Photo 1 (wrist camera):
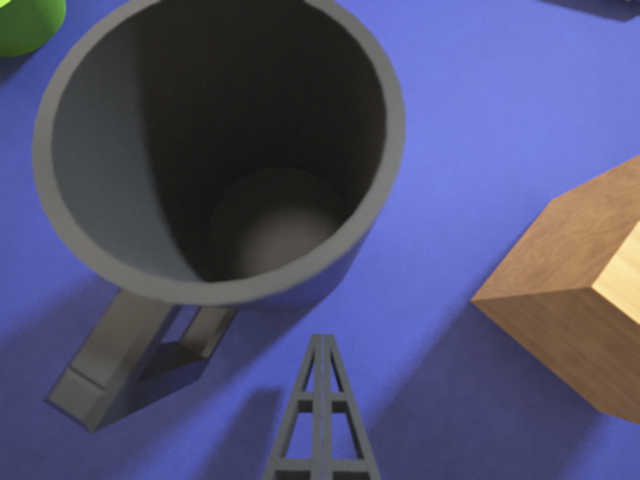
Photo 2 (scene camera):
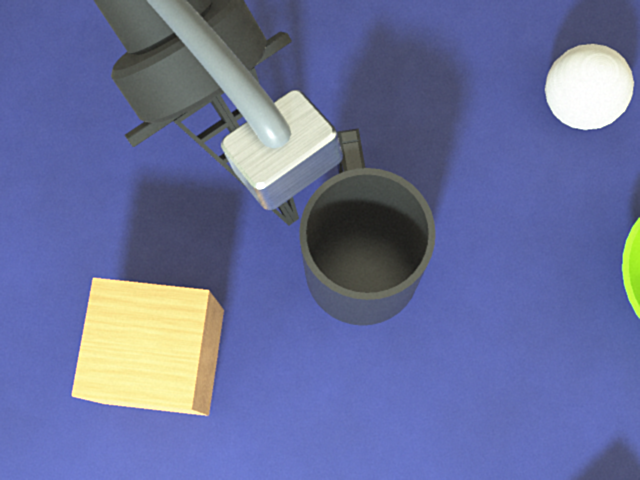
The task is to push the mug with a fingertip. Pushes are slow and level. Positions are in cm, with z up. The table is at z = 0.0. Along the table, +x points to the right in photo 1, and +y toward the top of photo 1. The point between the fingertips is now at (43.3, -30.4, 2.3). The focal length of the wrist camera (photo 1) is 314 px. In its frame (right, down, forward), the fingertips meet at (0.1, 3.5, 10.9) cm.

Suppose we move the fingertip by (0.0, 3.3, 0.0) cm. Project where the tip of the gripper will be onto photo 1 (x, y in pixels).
(322, 248)

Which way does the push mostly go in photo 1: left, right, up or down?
up

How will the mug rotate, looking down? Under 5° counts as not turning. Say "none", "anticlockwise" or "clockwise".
anticlockwise

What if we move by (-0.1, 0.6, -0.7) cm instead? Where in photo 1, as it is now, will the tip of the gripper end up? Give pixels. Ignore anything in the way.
(318, 322)
